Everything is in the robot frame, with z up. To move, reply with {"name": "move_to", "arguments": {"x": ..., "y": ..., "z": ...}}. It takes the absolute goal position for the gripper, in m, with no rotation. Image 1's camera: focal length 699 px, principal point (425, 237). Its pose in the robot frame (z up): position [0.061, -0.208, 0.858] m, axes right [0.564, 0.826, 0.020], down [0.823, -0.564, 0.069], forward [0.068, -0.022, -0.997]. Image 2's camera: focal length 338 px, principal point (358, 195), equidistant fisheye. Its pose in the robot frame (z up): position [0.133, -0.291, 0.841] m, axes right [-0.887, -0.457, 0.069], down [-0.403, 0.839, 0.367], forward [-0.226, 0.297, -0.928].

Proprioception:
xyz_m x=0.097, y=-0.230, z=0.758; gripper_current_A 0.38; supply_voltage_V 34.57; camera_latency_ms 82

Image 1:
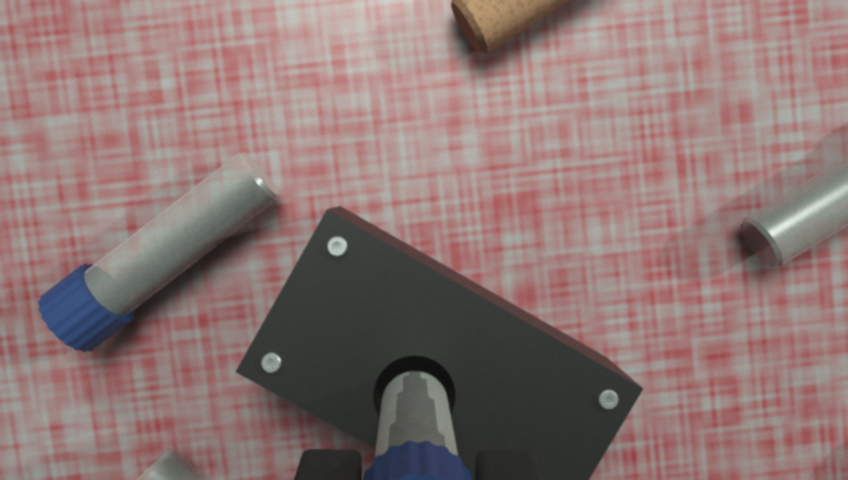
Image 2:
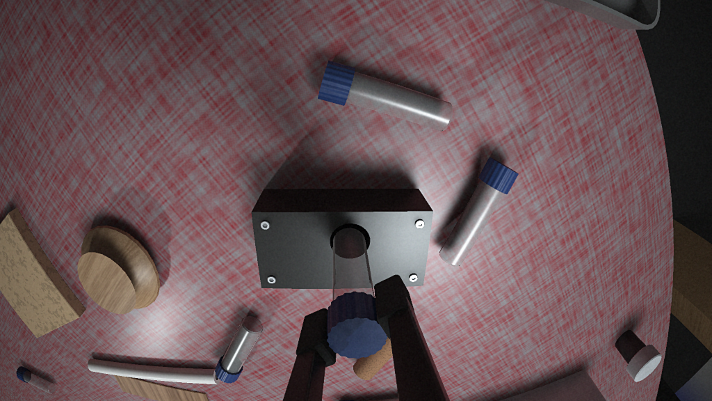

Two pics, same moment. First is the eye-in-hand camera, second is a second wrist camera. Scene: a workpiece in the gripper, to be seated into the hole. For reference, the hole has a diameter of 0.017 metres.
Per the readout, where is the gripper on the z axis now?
0.758 m
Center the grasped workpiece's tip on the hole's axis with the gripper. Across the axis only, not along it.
{"name": "move_to", "arguments": {"x": 0.096, "y": -0.230, "z": 0.758}}
